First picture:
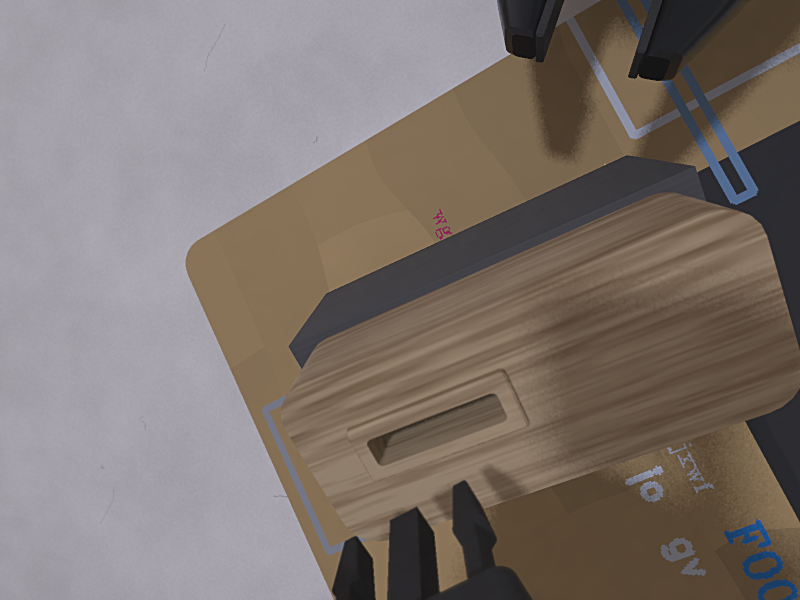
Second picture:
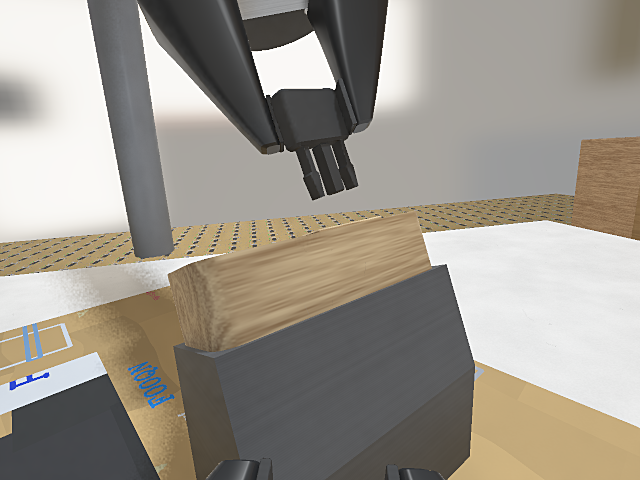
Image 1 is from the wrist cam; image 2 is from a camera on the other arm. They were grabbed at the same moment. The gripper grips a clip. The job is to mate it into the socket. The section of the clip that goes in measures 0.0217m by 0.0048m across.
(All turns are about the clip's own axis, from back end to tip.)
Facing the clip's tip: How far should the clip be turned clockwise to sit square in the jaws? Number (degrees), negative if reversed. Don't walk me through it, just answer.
-31.2
